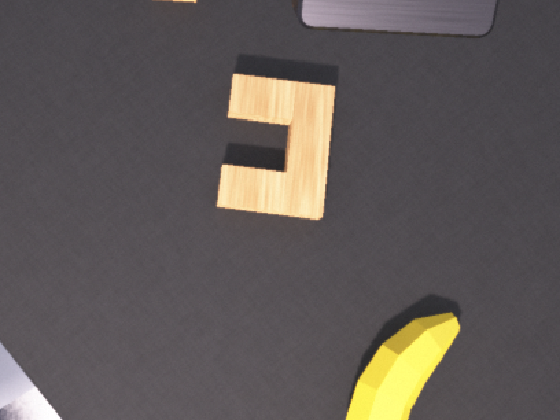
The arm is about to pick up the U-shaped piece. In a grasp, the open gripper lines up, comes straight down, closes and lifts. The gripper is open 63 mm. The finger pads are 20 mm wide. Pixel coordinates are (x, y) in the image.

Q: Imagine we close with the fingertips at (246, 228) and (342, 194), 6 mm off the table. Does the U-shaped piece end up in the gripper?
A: No.
